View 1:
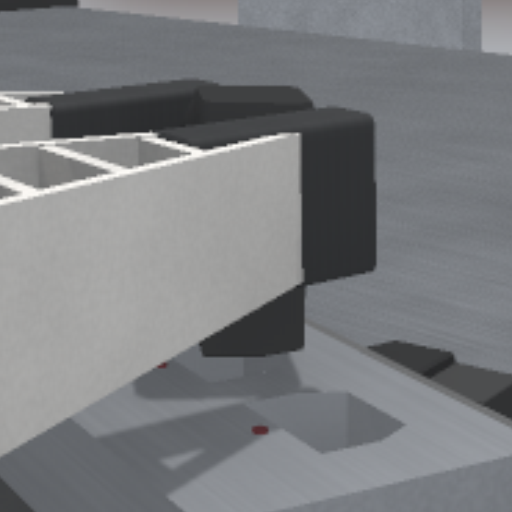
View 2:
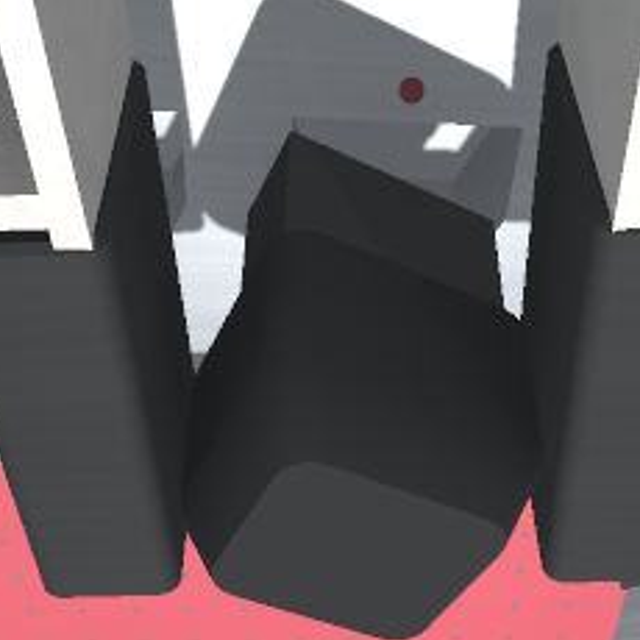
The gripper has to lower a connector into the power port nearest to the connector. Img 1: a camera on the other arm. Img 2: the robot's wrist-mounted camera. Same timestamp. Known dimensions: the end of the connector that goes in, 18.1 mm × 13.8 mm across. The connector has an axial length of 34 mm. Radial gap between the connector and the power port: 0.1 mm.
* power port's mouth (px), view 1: [223, 354]
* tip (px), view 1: [247, 335]
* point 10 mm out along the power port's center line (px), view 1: [222, 284]
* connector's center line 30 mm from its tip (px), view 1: [252, 120]
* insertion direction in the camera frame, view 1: [0.01, 1.00, 0.10]
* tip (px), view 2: [355, 239]
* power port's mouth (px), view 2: [399, 199]
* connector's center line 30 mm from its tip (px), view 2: [355, 516]
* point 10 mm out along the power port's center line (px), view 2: [404, 272]
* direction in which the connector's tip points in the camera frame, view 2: [0.01, -0.77, 0.64]
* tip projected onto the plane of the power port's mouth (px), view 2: [354, 215]
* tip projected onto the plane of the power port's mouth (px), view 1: [247, 360]
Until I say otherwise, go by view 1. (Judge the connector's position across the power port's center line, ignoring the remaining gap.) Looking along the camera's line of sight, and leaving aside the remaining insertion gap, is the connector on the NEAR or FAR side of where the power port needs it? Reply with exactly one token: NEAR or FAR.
NEAR
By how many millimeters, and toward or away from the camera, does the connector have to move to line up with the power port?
2 mm away from the camera.
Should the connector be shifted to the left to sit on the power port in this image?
Yes
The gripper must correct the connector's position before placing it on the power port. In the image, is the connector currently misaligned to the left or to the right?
To the right
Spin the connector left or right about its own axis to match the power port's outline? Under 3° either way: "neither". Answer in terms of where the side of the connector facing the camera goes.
right
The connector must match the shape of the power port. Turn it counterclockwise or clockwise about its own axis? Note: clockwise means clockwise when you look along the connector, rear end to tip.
counterclockwise
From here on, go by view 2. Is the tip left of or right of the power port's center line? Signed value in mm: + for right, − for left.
-4
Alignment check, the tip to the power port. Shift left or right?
right
